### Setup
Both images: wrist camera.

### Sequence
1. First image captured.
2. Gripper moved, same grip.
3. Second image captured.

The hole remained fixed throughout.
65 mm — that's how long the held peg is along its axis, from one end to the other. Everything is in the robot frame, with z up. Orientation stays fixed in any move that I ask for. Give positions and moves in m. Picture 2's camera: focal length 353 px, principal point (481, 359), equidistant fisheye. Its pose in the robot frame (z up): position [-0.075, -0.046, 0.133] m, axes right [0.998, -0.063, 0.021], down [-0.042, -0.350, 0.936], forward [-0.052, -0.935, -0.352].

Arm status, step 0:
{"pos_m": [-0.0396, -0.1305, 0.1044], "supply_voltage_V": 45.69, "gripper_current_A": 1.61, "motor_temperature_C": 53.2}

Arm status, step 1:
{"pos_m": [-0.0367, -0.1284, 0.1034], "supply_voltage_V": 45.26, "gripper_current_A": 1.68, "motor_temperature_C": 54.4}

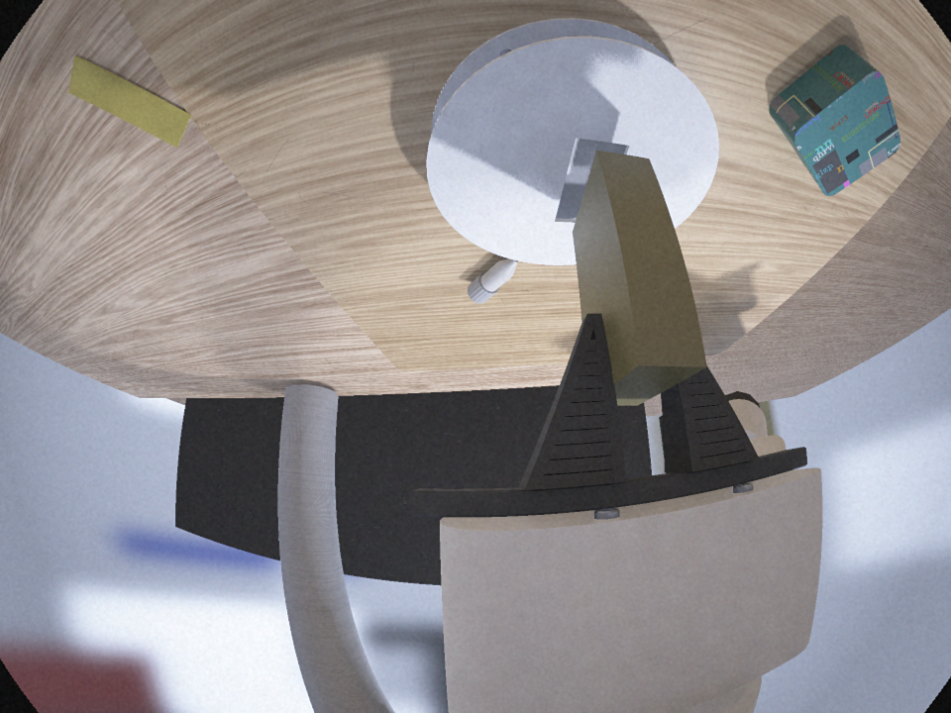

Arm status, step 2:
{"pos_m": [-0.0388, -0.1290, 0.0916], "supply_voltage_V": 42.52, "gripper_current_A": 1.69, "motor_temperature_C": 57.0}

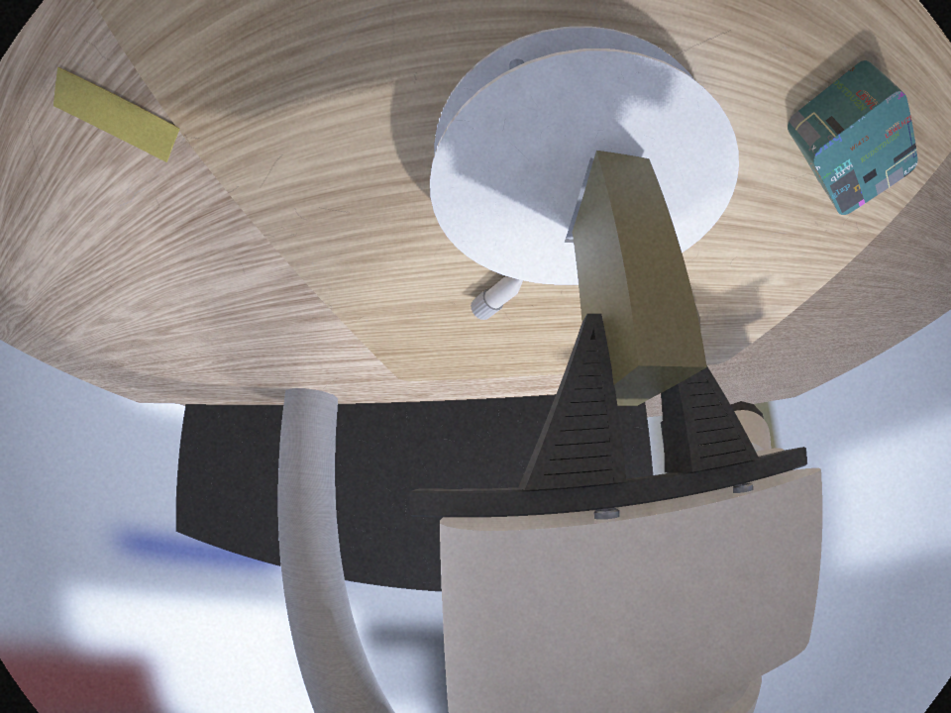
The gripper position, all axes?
[-0.0388, -0.1290, 0.0916]

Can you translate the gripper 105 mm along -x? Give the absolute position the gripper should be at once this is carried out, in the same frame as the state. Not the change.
[-0.1438, -0.1290, 0.0916]

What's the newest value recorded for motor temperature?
57.0 C

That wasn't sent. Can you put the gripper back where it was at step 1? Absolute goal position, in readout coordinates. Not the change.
[-0.0367, -0.1284, 0.1034]

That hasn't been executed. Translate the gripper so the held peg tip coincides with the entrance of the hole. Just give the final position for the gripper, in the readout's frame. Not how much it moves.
[-0.0392, -0.1347, 0.0903]
